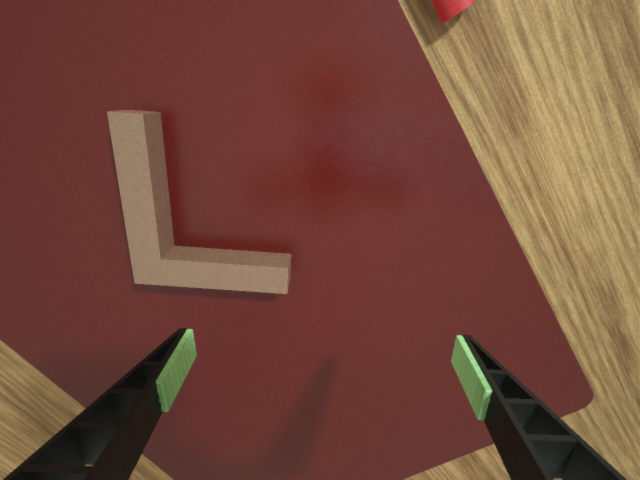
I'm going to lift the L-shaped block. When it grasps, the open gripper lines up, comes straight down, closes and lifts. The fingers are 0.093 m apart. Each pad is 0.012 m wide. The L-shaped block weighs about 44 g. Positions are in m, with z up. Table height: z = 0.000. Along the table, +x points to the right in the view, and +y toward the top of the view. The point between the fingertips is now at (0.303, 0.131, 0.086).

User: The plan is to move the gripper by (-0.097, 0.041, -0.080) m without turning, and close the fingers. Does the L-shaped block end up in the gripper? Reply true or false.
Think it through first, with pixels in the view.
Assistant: Open fingertips: (56, 178) and (230, 181)
Their height above the table: 0.006 m
Way in: clear.
The fingers overlap it by 0.012 m from their tips.
Width at the pads: 0.016 m
Once gripped, the pads press on it head-on.
Weight: about 44 g
Center of mass: (184, 232), 0.033 m horizontally from the middle of where it's gripped
The pads can hold that.
Answer: true

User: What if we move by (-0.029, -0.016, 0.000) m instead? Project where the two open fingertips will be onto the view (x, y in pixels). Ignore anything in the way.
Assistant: (125, 374) and (369, 380)

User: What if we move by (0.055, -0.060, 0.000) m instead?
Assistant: (342, 458) and (563, 464)
